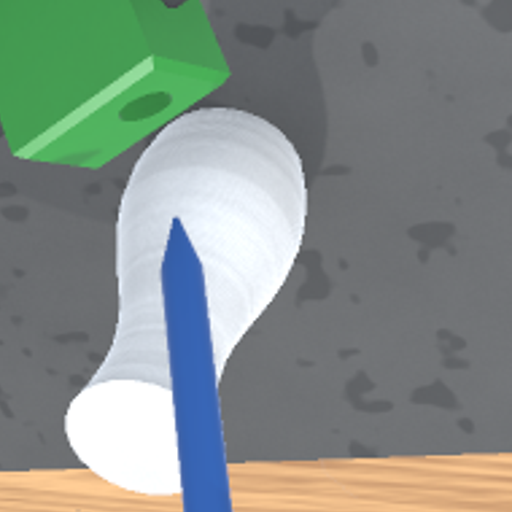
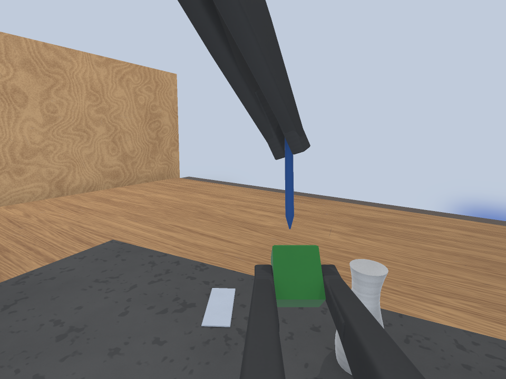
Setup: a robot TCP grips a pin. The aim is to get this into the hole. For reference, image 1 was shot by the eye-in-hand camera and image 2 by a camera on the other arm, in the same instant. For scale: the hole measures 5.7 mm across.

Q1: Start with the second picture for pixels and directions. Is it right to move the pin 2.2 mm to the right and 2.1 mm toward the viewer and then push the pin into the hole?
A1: No. That move goes the wrong way. Swing the pin's rear end 4 deg to the left and 22 deg away from the viewer, pivoting on its tip. Move the pin 2.2 mm to the left and 2.1 mm toward the viewer. Then slide it straight in.

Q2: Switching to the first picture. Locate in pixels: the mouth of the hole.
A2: (145, 107)

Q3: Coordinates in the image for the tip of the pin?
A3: (176, 218)

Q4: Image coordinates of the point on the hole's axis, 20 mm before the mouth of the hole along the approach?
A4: (216, 287)

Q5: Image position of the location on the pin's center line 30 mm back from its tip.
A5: (206, 497)

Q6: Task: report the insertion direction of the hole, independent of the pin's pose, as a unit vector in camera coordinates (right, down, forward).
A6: [-0.29, -0.88, 0.38]

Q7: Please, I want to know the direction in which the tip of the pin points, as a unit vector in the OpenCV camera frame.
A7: [0.00, -0.80, 0.61]

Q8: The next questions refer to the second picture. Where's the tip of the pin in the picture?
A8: (289, 229)

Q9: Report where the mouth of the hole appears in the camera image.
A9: (286, 250)

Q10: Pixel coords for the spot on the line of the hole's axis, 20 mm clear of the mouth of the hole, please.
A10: (283, 211)

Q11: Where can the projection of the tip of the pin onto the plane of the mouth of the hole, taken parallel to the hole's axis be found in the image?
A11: (291, 251)

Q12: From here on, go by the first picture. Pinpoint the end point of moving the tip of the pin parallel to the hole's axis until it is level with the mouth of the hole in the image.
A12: (138, 121)

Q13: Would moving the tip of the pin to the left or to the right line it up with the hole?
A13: Right

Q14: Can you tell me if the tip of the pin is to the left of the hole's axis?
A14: Yes

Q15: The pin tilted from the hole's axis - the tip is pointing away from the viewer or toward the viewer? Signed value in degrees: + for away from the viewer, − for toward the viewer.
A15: +18

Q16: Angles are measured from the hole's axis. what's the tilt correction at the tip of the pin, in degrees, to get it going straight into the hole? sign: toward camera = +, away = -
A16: +18°
